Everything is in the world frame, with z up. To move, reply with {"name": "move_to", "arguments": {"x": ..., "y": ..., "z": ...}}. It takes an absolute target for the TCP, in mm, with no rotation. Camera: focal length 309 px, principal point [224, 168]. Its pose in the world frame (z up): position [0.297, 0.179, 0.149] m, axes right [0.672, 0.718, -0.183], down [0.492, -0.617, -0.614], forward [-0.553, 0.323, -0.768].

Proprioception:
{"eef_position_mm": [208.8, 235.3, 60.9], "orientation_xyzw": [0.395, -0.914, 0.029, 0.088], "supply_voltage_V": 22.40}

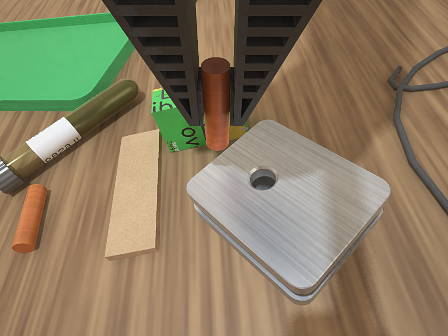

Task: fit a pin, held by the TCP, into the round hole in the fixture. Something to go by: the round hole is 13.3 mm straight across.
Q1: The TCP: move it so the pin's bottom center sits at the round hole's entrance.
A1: {"name": "move_to", "arguments": {"x": 230.6, "y": 241.9, "z": 43.2}}
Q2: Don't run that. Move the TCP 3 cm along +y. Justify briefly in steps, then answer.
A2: Now at [208.8, 235.3, 60.9]
Move by [0.0, 30.0, 0.0]
x: 208.8 + 0.0 = 208.8
y: 235.3 + 30.0 = 265.3
z: 60.9 + 0.0 = 60.9
So: {"name": "move_to", "arguments": {"x": 208.8, "y": 265.3, "z": 60.9}}
